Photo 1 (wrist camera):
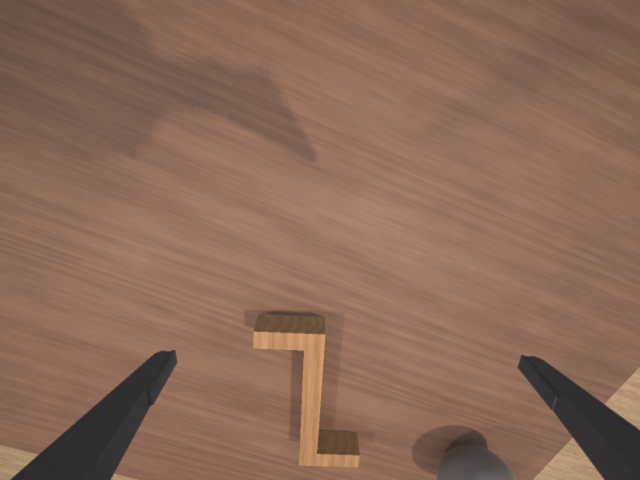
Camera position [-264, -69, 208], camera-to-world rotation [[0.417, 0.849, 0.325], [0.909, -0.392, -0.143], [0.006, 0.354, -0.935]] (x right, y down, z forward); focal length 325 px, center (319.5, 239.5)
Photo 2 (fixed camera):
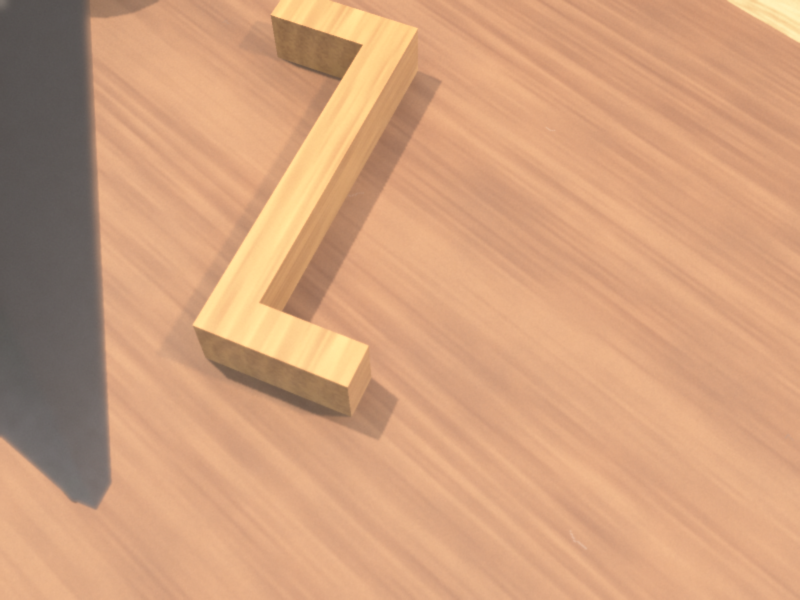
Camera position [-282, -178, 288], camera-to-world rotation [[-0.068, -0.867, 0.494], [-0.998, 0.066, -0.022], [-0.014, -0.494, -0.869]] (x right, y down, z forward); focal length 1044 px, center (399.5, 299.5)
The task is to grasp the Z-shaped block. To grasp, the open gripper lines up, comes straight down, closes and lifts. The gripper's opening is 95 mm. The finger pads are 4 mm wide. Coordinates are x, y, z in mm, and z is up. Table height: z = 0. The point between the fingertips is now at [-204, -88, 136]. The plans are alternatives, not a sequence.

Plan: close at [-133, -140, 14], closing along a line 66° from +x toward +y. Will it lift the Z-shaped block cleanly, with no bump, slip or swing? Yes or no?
Yes

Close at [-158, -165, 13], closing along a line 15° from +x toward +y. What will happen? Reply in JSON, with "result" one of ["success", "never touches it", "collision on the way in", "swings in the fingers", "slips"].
{"result": "collision on the way in"}
